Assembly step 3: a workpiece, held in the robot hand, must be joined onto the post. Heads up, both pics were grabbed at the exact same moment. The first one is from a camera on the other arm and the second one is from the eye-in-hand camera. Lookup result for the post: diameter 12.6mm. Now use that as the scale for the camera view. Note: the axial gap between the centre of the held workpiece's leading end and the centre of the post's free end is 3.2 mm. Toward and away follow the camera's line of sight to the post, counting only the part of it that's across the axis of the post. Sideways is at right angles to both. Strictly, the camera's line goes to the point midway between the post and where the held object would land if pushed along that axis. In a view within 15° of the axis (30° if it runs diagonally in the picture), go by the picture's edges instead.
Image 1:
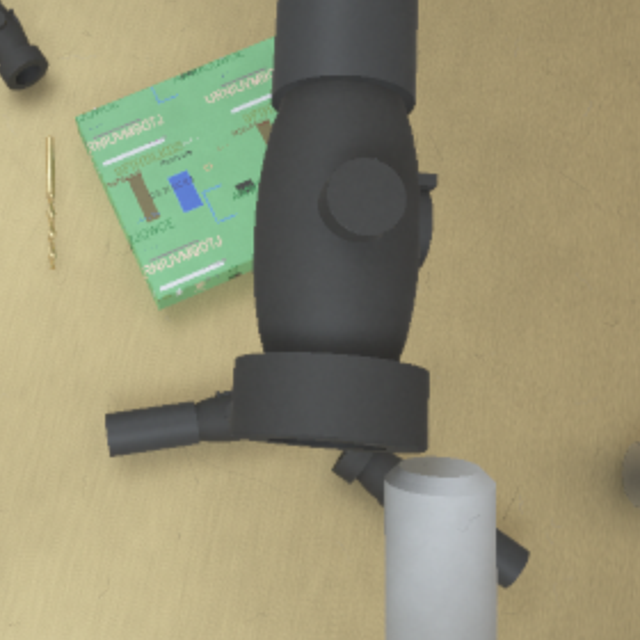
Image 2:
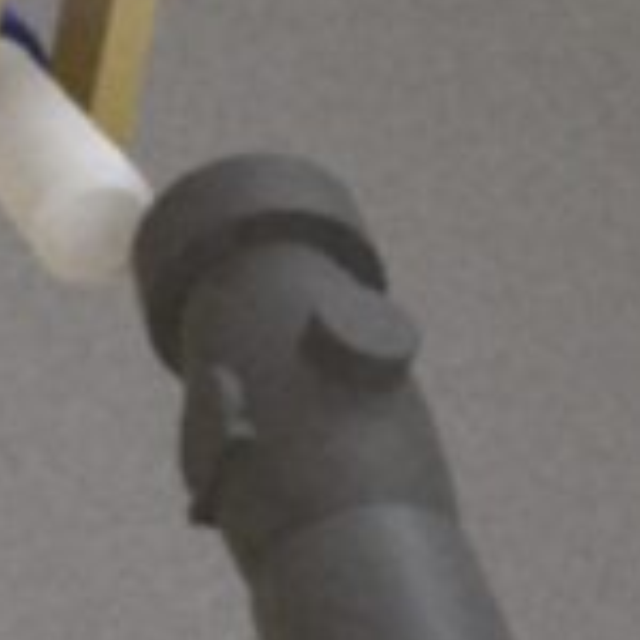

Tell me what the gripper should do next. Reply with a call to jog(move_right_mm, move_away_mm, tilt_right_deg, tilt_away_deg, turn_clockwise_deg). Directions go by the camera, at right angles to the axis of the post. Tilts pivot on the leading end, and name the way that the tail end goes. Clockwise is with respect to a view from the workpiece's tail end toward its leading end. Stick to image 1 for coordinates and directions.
jog(12.7, 4.9, -2, -17, 0)

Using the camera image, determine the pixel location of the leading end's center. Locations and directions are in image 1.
(326, 444)

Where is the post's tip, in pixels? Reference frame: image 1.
(439, 466)

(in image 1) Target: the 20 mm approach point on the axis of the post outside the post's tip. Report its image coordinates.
(438, 295)

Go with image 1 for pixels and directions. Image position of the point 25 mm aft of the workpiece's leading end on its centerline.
(336, 234)

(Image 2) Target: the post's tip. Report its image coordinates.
(101, 230)

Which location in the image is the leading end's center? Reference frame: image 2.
(245, 246)

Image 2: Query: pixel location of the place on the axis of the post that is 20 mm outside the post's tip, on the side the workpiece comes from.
(178, 324)

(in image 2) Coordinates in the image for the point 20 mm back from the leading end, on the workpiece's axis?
(296, 391)

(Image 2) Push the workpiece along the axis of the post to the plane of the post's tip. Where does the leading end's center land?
(232, 233)

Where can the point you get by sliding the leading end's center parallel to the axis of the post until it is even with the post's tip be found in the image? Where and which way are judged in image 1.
(326, 472)
